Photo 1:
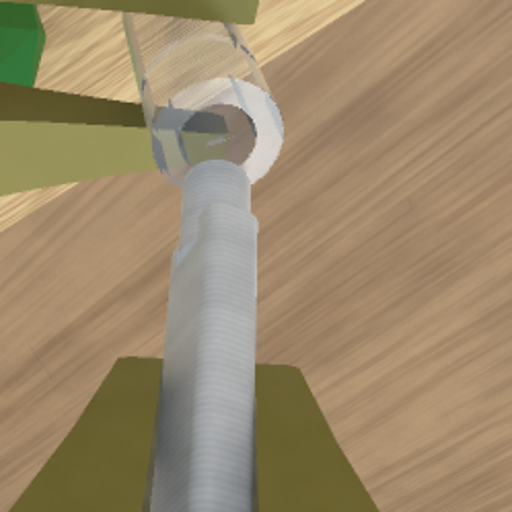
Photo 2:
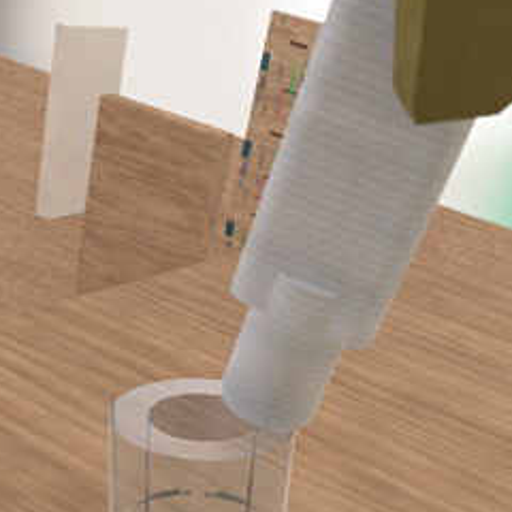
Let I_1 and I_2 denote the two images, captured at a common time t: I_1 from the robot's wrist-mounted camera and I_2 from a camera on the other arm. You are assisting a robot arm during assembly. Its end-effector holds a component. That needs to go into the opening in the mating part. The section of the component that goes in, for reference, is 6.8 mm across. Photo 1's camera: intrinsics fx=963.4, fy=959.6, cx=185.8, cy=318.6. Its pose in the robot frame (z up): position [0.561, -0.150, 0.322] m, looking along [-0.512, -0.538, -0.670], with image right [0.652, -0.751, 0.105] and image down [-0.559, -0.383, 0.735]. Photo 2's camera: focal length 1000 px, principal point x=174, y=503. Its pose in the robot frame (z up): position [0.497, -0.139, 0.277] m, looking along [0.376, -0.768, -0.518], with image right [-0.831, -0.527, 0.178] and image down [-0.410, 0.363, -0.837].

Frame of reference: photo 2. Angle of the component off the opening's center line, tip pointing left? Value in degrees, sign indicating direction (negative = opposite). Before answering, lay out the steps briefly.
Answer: Tip at x=265, y=402
20 mm back along its center line: x=377, y=129
If it were straight, that would be at x=293, y=102
The difference has a component of 82.6 px right
At about 16.94 px/mm, that's 82.6 / 16.94 = 4.9 mm
Its rear end leans asin(4.9 / 20) = 14° that way, so its tip points left
So: 14
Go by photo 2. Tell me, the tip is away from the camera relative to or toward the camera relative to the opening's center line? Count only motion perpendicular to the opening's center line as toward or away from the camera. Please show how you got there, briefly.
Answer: Photo 2: tip at x=265, y=402, opening at x=202, y=416
Photo 1: tip at x=217, y=183, opening at x=217, y=139
Let g be the gap along the axis, d the offset away from photo 2's camera, and s the offset to the right in photo 2
s ≈ 4.4 mm
In photo 2 it looks 1.2 mm out along the axis: 0.9 g + 0.43 d - 0.01 s = 1.2
In photo 1 it looks -1.5 mm across the axis (right is positive): 0.86 d - 0.5 s = -1.5
Solving: g = 1.0 mm, d = 0.8 mm
So: Away
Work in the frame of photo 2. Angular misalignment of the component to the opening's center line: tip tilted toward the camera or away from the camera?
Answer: Away
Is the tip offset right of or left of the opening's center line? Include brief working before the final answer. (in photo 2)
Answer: Tip at x=265, y=402, opening at x=202, y=416
Gap along the axis ≈ 1.0 mm
Pushed straight in, it lands at x=264, y=415
Its miss has a component of 61.7 px right
Scale that way ≈ 14.1 px/mm
Offset = 61.7 / 14.1 = 4.4 mm
So: Right
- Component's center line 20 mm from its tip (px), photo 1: x=208, y=341
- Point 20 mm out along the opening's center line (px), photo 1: x=258, y=257
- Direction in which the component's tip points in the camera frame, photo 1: [0.06, -0.78, 0.62]
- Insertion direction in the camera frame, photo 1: [-0.14, -0.63, 0.76]
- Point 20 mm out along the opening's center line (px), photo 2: x=219, y=118
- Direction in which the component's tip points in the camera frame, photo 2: [-0.27, 0.73, 0.63]
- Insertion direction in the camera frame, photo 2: [-0.04, 0.86, 0.51]
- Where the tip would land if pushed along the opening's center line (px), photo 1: x=215, y=178
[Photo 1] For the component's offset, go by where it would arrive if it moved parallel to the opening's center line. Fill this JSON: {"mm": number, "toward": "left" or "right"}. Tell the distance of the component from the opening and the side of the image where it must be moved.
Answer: {"mm": 1.5, "toward": "right"}
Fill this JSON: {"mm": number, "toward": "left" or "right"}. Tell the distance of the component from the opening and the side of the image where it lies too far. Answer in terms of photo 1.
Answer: {"mm": 1.5, "toward": "left"}
